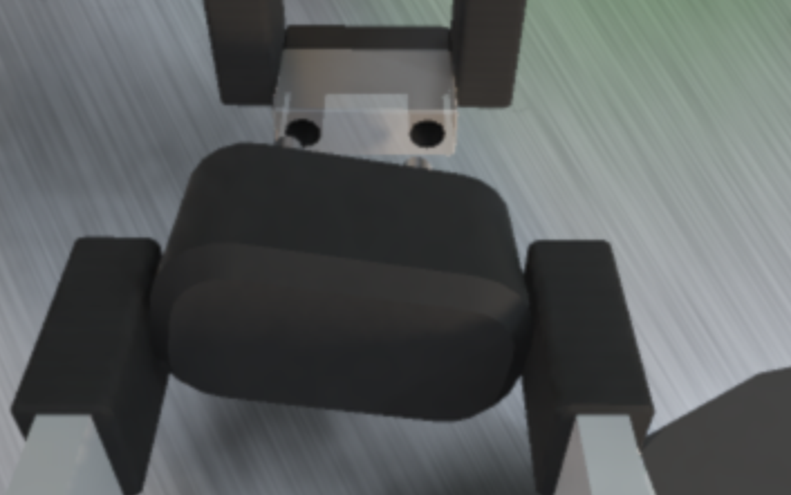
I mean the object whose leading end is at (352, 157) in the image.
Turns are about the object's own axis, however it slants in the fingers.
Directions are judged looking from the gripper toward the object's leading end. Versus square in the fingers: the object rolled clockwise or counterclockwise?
clockwise

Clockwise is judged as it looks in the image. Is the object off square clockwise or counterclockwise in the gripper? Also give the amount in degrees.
10° clockwise

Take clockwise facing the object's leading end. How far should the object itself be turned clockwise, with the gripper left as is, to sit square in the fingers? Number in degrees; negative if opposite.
10

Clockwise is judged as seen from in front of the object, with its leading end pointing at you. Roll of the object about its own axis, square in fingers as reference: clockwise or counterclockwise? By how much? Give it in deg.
10° counterclockwise

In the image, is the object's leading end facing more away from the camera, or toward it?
away
